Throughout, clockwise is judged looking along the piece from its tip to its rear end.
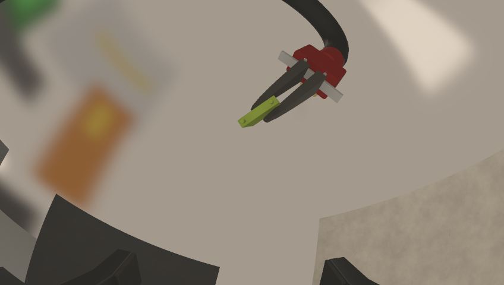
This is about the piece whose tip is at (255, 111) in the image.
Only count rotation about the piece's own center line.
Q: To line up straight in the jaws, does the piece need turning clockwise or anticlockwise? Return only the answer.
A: Anticlockwise
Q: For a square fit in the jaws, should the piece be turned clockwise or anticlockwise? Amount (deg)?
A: 17.3° anticlockwise
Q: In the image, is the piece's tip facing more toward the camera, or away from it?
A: Toward
